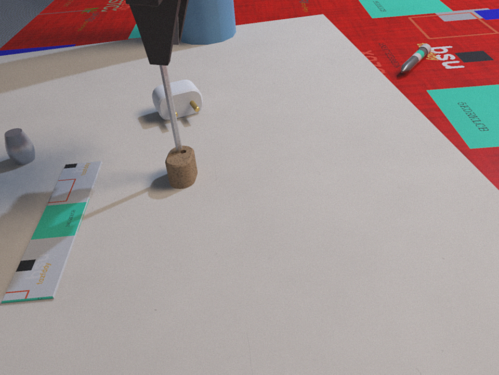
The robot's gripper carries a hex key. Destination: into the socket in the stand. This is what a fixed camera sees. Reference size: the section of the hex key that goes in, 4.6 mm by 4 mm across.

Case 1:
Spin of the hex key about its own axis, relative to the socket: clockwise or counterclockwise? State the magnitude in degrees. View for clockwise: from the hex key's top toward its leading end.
Hard to tell from this view: probably between 6 degrees clockwise and 62 degrees counterclockwise. I'd look again from closer, or from another side.
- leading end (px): [179, 148]
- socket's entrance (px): [182, 151]
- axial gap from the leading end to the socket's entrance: 2.0 mm
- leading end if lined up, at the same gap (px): [182, 149]
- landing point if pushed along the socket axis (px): [179, 151]
